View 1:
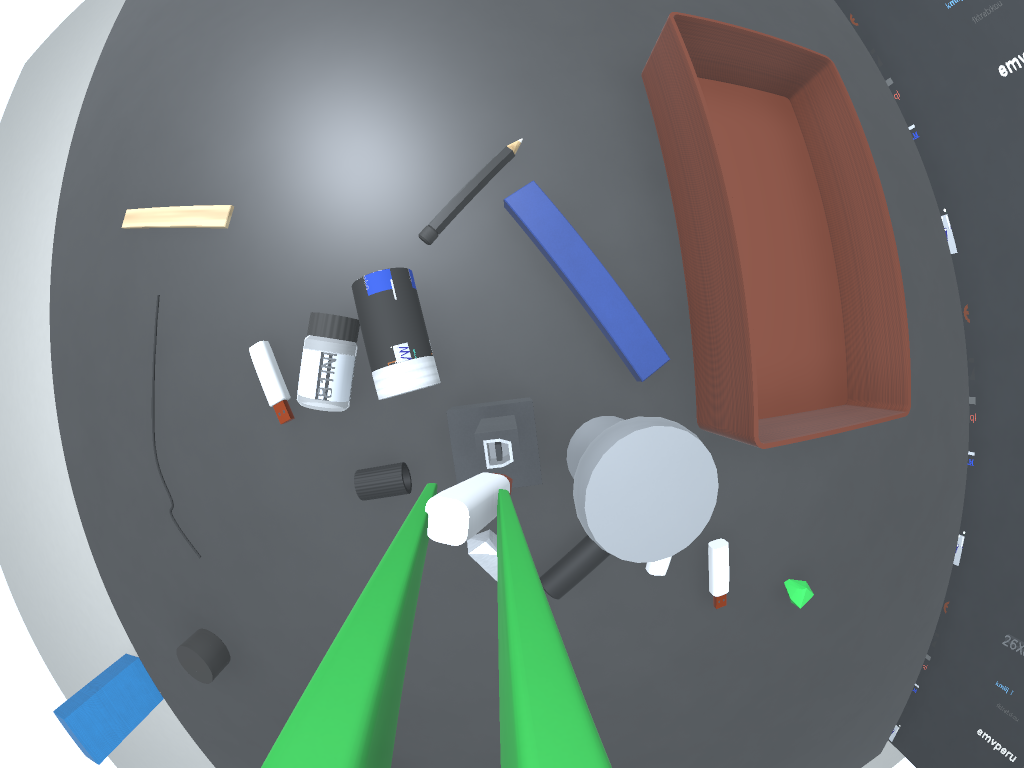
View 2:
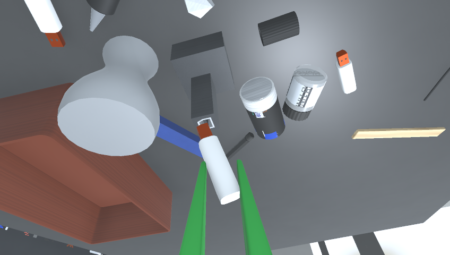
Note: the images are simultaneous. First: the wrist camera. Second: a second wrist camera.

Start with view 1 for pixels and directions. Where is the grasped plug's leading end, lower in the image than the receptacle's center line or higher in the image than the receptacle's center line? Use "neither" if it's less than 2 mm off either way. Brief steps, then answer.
Leading end at (502, 485), receptacle at (498, 453)
Gap along the axis ≈ 11.3 mm
Pushed straight in, it lands at (502, 476)
Its miss has a component of 23.6 px down in the image
Scale that way ≈ 2.56 px/mm
Offset = 23.6 / 2.56 = 9.2 mm
Final answer: Lower
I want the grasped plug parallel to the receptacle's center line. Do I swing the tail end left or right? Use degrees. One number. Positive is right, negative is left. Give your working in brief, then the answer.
Leading end at (502, 485)
30 mm back along its center line: (473, 503)
If it were straight, that would be at (501, 514)
The difference has a component of 28.1 px left
At about 3.53 px/mm, that's 28.1 / 3.53 = 8.0 mm
Its tail end leans asin(8.0 / 30) = 15° that way, so its leading end points right
Final answer: 15
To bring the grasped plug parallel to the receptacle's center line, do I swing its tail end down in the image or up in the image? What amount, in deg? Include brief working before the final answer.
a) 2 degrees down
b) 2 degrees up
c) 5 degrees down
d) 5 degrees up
Leading end at (502, 485)
30 mm back along its center line: (473, 503)
If it were straight, that would be at (501, 514)
The difference has a component of 9.0 px up in the image
At about 3.28 px/mm, that's 9.0 / 3.28 = 2.7 mm
Its tail end leans asin(2.7 / 30) = 5° that way, so its leading end points down in the image
Final answer: c
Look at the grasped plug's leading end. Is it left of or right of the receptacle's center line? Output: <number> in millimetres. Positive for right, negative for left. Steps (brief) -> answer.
Leading end at (502, 485), receptacle at (498, 453)
Gap along the axis ≈ 11.3 mm
Pushed straight in, it lands at (502, 476)
Its miss has a component of 3.5 px right
Scale that way ≈ 2.65 px/mm
Offset = 3.5 / 2.65 = 1.3 mm
Final answer: 1.3
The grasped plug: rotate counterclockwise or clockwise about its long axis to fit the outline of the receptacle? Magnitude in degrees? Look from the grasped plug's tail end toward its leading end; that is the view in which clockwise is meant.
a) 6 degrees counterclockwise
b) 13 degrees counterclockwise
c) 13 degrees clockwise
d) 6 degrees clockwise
b
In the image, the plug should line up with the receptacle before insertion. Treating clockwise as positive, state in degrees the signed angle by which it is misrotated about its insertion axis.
+13°
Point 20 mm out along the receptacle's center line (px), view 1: (497, 465)
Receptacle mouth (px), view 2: (205, 123)
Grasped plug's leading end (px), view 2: (202, 127)
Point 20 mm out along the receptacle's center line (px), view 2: (207, 146)
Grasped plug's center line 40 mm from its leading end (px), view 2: (224, 182)
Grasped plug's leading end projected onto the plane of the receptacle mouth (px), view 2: (201, 115)
